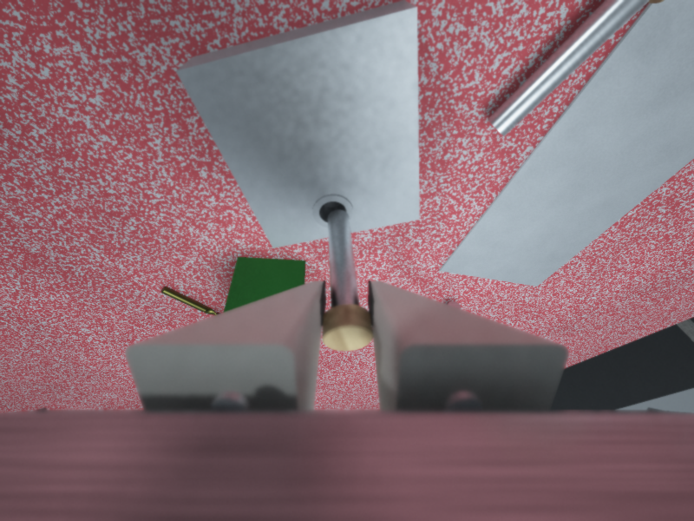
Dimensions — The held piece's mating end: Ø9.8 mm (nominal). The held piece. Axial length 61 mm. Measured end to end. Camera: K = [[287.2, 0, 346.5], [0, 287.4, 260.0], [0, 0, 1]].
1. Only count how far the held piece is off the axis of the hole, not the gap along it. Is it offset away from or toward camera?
Away
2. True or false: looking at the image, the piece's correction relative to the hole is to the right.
False
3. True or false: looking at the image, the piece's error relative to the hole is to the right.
True
